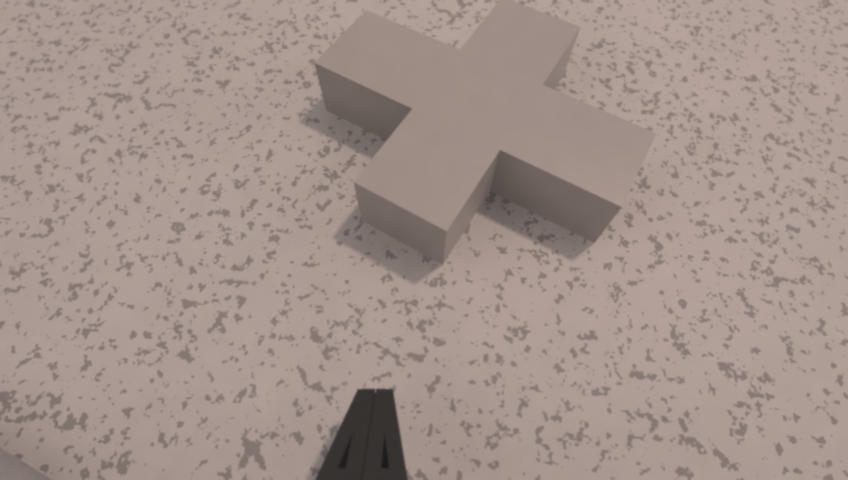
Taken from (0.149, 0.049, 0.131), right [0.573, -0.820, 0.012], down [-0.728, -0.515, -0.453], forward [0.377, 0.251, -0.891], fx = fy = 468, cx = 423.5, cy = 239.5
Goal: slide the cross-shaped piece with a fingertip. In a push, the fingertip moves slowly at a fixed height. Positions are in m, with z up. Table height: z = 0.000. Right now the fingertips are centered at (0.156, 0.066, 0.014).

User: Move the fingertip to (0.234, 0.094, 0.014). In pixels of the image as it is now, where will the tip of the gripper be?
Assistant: (457, 140)

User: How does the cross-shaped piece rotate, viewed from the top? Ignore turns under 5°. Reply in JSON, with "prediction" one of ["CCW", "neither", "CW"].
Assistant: {"prediction": "neither"}

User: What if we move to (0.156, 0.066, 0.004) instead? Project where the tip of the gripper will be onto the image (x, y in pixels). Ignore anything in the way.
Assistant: (379, 413)
